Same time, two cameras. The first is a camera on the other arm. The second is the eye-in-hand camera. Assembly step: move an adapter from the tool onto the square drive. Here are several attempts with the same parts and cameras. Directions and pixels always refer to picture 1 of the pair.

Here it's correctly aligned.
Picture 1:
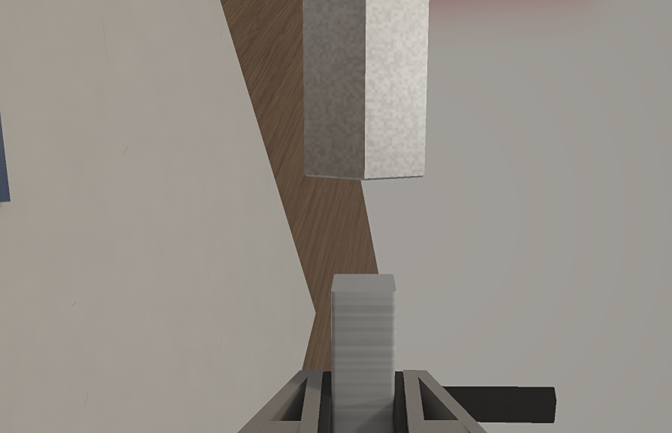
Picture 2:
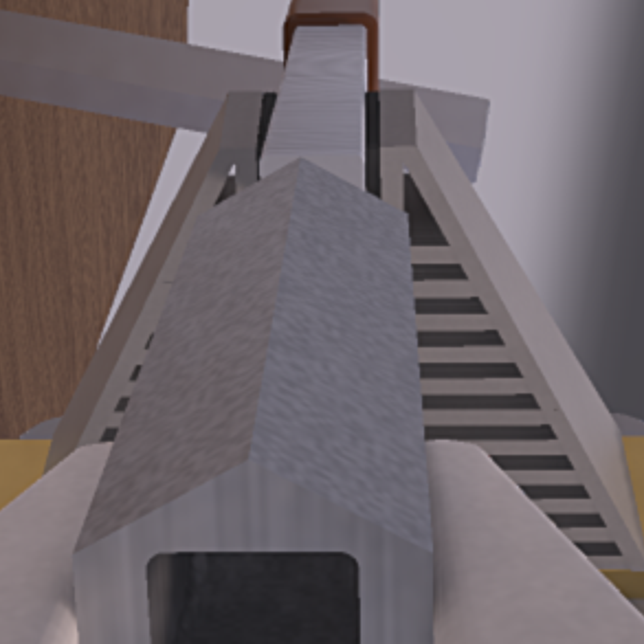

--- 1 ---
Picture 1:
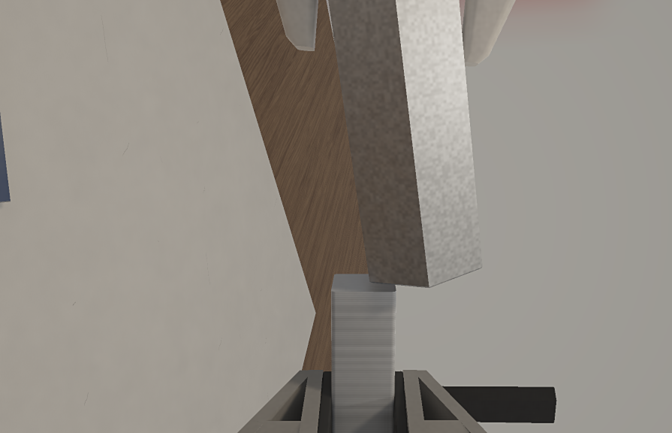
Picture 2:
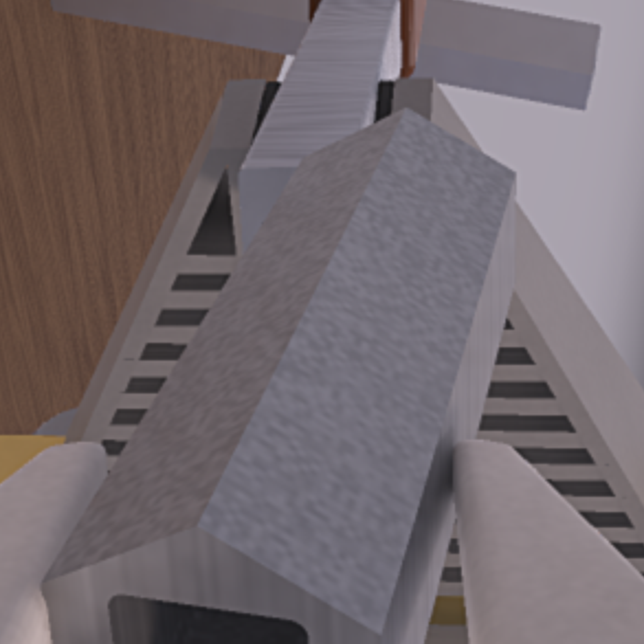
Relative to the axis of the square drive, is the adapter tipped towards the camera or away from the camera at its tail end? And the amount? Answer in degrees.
6° towards
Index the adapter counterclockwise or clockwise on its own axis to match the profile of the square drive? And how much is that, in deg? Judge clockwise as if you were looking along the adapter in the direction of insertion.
1° counterclockwise
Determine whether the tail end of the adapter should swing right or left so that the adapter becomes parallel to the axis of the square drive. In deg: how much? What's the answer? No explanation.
8° right
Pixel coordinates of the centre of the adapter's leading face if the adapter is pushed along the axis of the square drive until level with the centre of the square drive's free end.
(422, 280)

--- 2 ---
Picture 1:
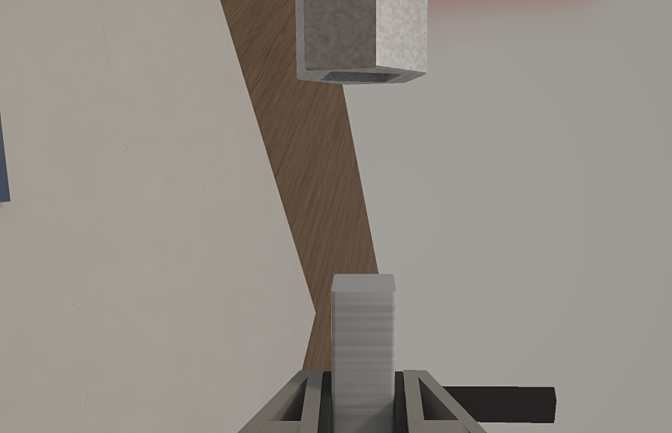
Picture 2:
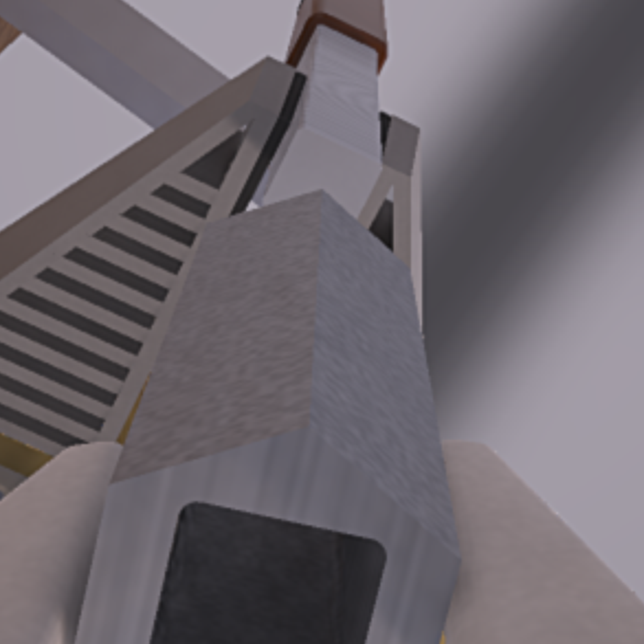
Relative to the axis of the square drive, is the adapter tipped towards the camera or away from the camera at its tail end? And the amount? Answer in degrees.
4° away
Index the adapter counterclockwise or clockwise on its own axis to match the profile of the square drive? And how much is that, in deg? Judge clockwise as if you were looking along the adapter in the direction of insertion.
13° clockwise
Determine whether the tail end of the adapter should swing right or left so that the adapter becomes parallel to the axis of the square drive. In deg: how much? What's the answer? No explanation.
1° right
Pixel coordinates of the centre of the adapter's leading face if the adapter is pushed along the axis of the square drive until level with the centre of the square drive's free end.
(358, 284)

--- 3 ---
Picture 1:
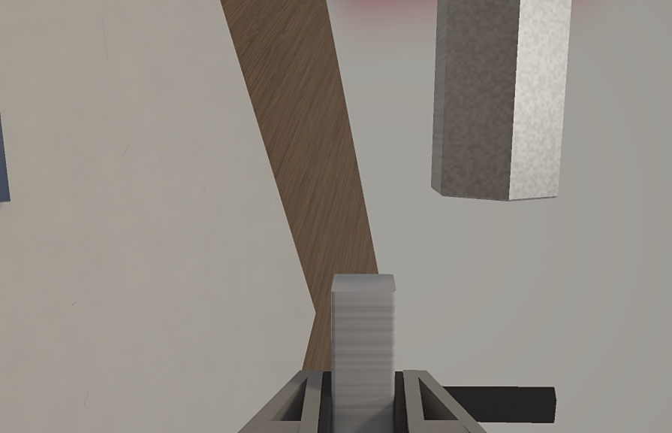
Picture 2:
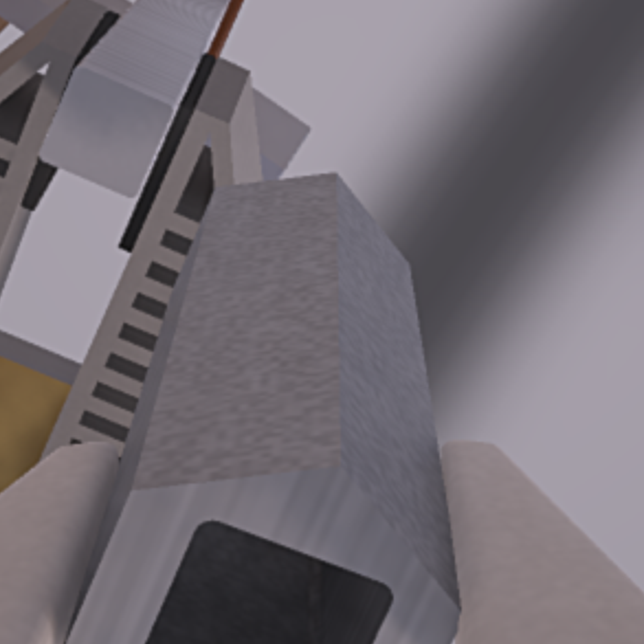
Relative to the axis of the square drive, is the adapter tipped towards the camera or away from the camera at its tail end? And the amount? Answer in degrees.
1° away
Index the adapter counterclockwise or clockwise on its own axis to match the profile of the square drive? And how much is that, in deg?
2° clockwise
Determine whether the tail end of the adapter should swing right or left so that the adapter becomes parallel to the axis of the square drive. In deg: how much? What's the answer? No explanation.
0°
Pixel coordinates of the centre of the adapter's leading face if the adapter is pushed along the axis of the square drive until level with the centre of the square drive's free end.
(486, 283)

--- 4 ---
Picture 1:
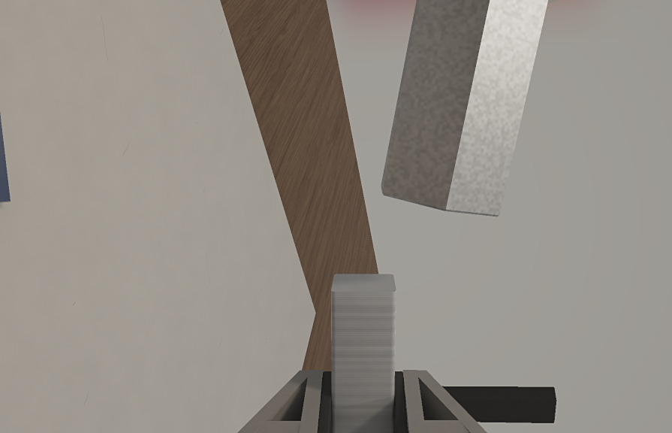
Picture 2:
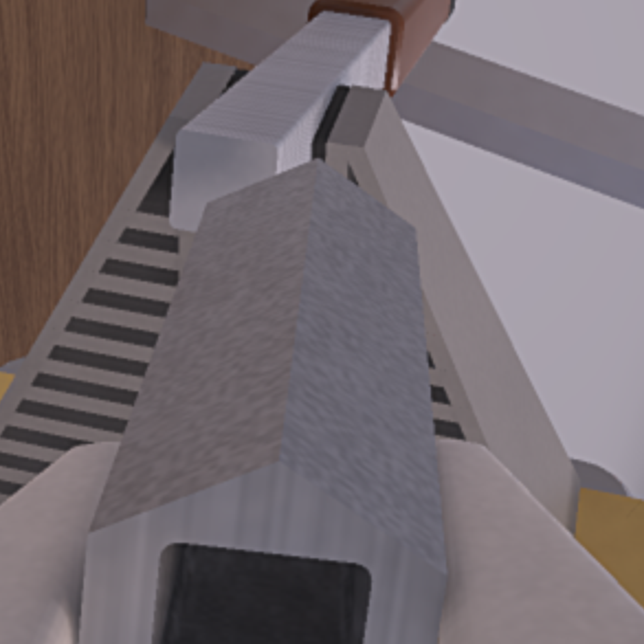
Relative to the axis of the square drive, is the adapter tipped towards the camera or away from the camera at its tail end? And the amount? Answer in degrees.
1° away
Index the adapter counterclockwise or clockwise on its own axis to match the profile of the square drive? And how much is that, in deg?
1° counterclockwise
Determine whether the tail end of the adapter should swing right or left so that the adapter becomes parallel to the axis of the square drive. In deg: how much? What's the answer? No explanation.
10° left
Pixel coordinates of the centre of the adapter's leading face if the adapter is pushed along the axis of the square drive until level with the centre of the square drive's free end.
(434, 285)

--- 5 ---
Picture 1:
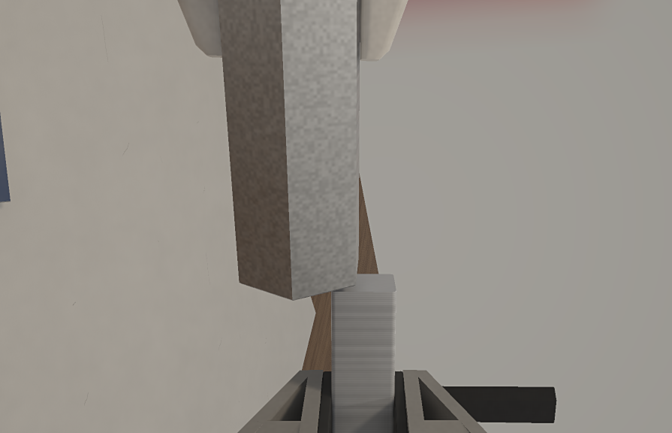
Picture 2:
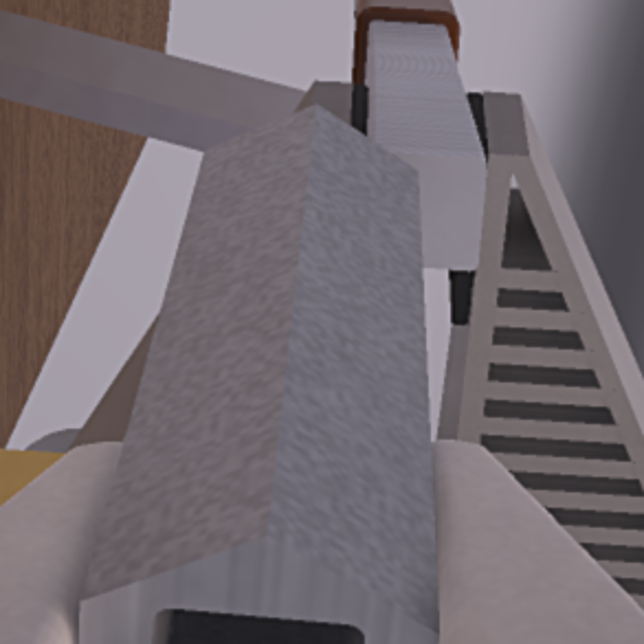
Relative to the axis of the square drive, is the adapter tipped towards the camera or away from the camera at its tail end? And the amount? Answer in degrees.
10° towards
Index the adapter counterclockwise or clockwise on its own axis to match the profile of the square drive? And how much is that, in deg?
2° counterclockwise
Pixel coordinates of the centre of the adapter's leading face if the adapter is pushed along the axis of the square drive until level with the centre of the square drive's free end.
(302, 282)
